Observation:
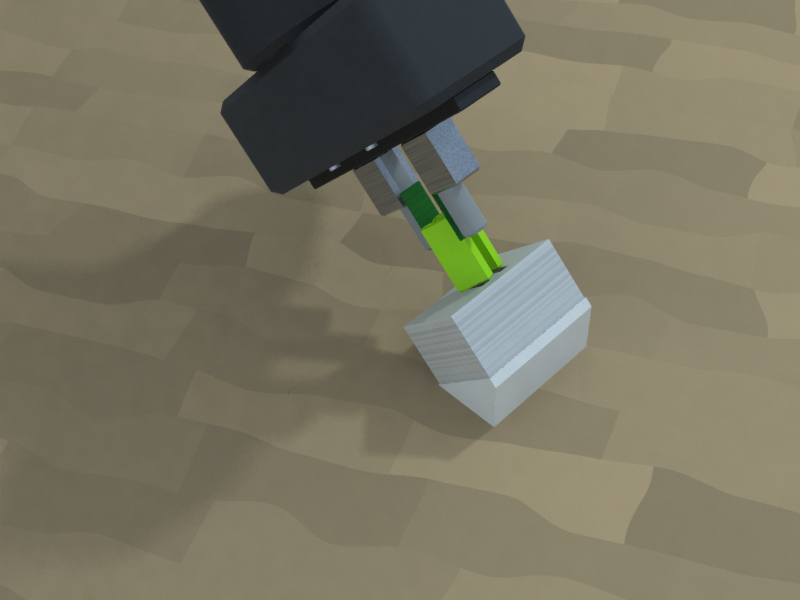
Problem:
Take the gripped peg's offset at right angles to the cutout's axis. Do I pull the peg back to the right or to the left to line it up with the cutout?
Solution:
right
